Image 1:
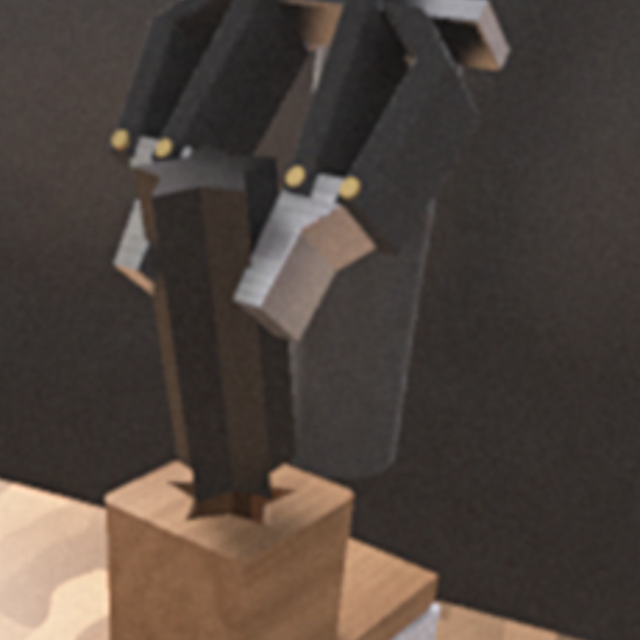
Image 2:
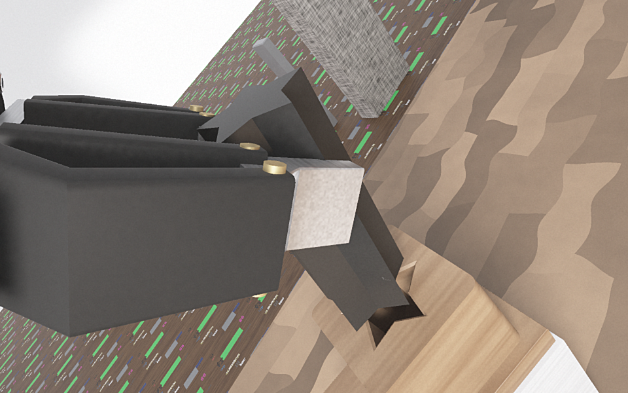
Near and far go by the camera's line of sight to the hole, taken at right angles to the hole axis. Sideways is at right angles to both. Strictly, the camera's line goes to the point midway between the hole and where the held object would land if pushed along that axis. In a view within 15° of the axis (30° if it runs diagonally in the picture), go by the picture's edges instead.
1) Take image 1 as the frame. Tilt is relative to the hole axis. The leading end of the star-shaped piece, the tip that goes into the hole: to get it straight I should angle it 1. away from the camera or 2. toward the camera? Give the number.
2
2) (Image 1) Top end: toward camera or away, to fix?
away
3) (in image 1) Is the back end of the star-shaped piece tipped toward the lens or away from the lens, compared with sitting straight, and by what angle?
Toward the lens, 8°
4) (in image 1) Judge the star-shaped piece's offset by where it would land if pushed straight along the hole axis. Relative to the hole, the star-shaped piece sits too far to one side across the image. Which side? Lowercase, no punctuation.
right
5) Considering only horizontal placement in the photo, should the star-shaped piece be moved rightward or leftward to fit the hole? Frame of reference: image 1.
It should be moved leftward.
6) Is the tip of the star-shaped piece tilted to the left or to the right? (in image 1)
The tip is tilted to the right.
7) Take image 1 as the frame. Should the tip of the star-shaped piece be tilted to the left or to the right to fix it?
The tip should be tilted to the left.
